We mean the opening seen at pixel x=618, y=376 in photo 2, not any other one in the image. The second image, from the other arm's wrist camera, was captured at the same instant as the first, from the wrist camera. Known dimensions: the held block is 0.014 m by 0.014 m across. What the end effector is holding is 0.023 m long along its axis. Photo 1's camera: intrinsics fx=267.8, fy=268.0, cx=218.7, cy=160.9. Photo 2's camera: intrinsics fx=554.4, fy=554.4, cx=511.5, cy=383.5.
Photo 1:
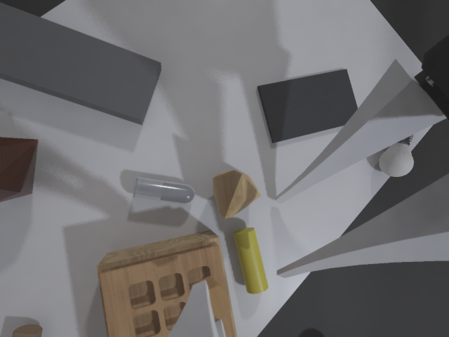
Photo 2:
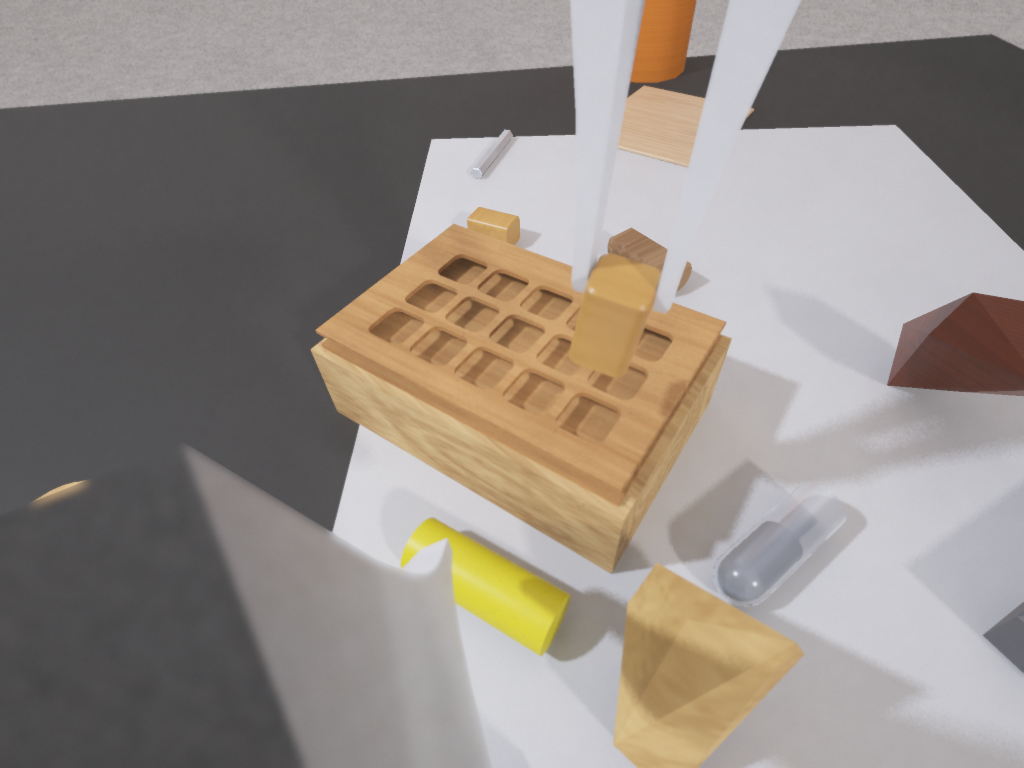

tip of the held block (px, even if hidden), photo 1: (206, 292)
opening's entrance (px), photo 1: (171, 286)
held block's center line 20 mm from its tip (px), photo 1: (211, 302)
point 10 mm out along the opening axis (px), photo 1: (172, 293)
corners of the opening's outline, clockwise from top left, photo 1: (157, 277), (181, 271), (185, 295), (161, 302)
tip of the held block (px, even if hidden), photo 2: (602, 351)
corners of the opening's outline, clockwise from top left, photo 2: (607, 352), (652, 371), (629, 403), (583, 382)
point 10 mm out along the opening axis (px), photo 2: (621, 352)
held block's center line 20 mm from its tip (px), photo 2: (622, 289)
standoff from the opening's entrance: 26.7 mm
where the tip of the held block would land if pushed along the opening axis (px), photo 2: (594, 420)
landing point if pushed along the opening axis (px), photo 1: (199, 276)

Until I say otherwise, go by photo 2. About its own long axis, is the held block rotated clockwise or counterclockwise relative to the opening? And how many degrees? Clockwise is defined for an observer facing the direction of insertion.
counterclockwise, 12°

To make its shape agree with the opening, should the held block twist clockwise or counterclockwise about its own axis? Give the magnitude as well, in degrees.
clockwise, 12°

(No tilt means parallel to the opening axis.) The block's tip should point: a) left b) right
b

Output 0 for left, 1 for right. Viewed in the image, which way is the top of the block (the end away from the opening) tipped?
1

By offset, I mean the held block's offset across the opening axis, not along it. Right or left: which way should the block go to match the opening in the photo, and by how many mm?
Right, 5.0 mm

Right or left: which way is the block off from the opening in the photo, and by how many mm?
Left, 5.0 mm

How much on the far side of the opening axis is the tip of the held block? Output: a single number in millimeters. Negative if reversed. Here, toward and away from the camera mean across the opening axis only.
-17.4

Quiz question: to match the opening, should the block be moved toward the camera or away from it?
Away from it
